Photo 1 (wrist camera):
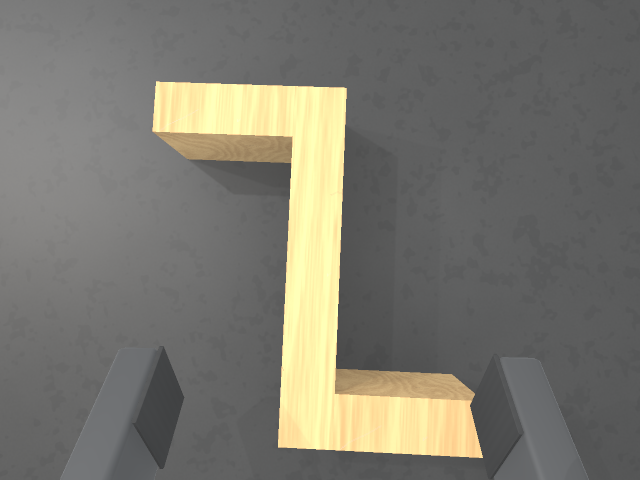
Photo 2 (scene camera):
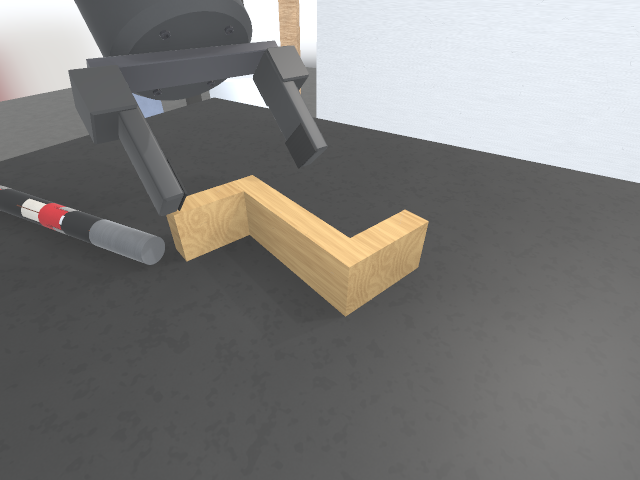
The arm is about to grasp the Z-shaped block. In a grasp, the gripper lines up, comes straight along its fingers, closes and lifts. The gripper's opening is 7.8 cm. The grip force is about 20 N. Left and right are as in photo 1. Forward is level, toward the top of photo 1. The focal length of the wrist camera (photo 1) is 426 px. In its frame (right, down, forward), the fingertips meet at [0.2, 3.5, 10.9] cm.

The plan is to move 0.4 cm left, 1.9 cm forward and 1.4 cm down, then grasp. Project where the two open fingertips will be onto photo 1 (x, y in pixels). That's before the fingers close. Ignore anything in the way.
[179, 294] and [446, 300]

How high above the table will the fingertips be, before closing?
2.6 cm

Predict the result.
It's held firmly, and lifts cleanly.
